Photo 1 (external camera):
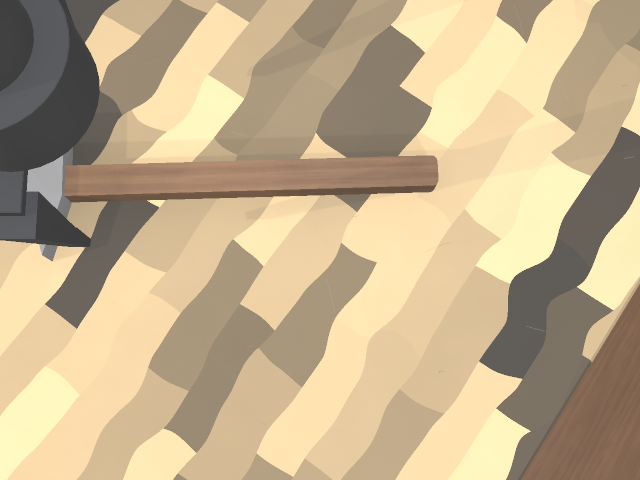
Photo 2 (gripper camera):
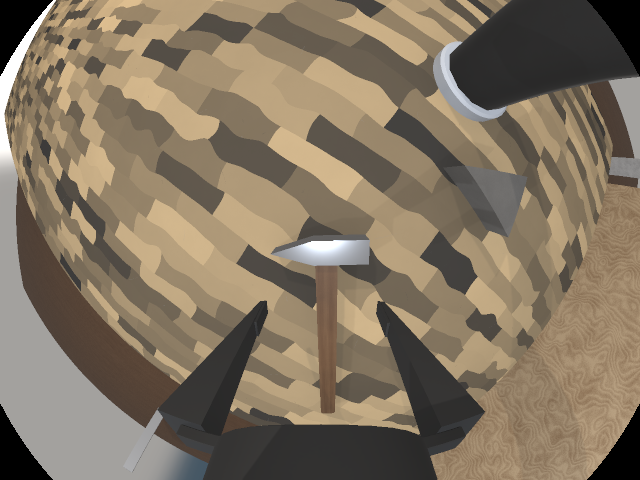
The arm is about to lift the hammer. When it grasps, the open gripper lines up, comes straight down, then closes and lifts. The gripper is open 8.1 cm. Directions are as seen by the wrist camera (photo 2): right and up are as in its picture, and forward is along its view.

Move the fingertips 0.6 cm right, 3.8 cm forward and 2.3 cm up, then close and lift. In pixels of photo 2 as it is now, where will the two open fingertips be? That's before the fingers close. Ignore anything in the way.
[283, 269] and [374, 270]

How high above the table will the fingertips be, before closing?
1.1 cm

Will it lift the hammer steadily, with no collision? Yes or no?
Yes

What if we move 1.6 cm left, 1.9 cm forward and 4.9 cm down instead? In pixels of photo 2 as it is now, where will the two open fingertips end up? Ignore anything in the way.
[258, 350] and [350, 353]

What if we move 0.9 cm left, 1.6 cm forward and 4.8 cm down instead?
[264, 352] and [358, 354]

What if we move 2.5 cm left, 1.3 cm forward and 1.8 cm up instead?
[240, 279] and [342, 281]

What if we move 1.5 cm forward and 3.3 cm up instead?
[270, 261] and [373, 261]

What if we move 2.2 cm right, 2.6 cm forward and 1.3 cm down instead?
[300, 313] and [392, 311]

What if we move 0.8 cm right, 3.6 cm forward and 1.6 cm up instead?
[285, 277] and [376, 277]

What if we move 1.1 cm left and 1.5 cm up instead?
[252, 286] and [362, 287]
